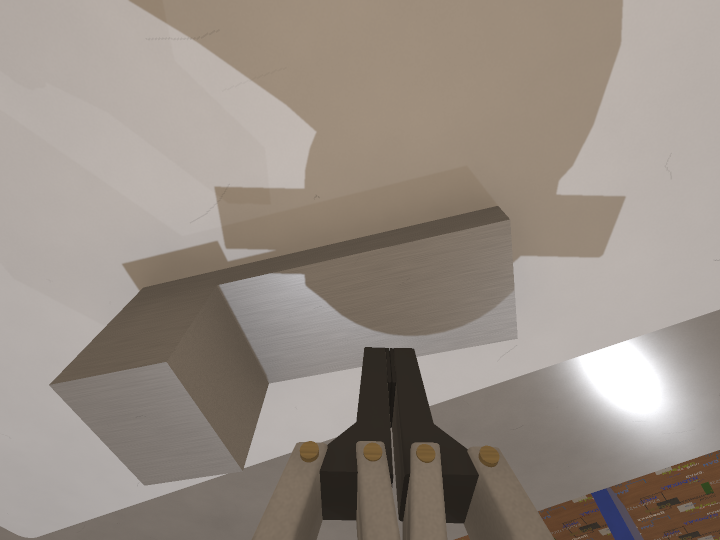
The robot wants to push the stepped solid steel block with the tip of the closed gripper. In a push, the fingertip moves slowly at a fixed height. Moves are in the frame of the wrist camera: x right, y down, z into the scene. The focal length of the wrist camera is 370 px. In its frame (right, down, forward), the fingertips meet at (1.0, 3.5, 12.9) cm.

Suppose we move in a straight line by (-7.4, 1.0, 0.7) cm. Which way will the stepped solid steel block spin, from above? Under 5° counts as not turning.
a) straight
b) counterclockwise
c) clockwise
a

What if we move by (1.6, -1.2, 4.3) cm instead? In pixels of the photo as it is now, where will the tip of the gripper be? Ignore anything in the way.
(414, 320)

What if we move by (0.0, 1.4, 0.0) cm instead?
(387, 410)

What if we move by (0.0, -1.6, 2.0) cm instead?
(383, 317)

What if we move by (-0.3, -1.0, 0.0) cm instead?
(378, 342)

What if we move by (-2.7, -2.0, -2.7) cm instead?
(297, 324)

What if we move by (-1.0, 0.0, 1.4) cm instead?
(359, 361)

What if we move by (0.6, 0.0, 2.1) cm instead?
(398, 356)
